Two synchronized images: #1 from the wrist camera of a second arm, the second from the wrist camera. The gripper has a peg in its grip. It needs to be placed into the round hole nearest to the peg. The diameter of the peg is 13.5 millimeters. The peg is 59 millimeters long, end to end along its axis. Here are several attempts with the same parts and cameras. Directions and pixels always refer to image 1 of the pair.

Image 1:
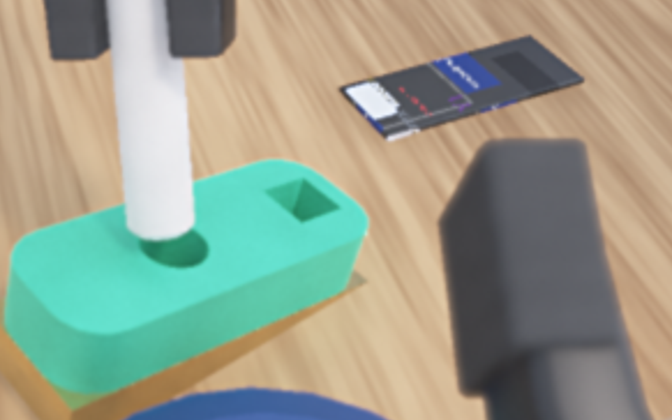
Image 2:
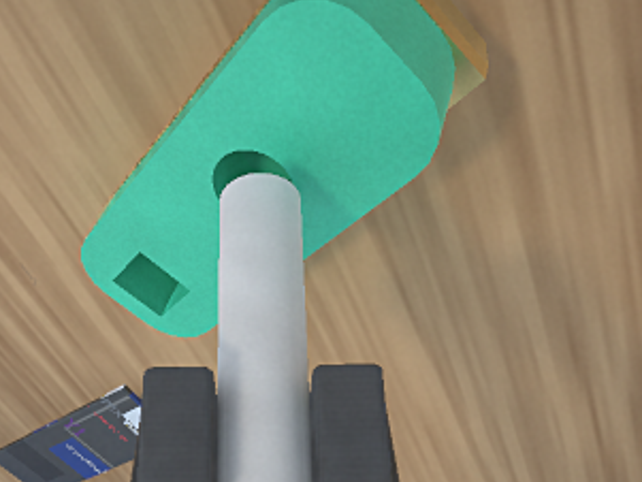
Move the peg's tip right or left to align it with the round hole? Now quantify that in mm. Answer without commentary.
3.2 mm right
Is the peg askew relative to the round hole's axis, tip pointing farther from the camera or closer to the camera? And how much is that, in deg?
14° closer
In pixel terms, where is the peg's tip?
(161, 229)
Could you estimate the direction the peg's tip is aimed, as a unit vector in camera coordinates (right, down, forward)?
[0.07, 0.92, 0.37]
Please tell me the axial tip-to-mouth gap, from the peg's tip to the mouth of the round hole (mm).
5.3

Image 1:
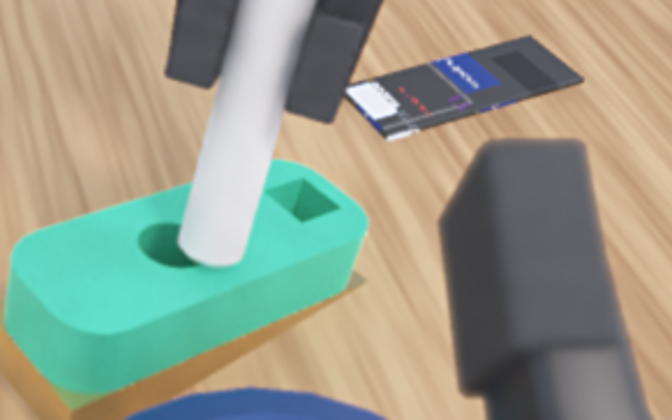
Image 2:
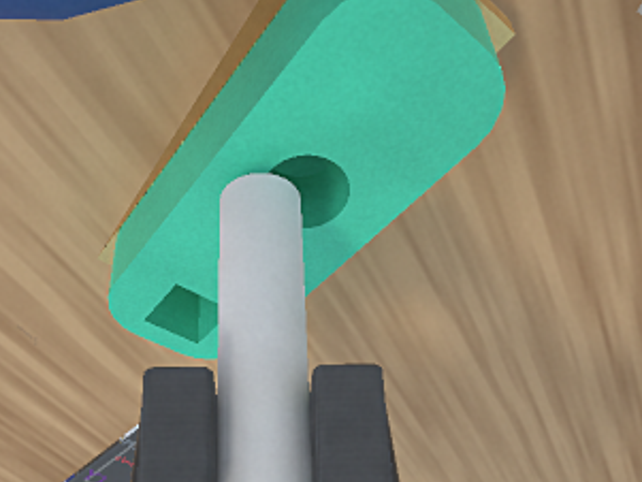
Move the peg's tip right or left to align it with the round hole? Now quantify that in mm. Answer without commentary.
7.5 mm left
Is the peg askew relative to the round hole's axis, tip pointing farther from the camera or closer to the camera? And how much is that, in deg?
10° closer
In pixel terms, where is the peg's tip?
(209, 253)
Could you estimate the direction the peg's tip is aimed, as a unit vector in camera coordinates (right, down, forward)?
[-0.21, 0.86, 0.46]
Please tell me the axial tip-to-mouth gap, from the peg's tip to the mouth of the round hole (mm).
1.3
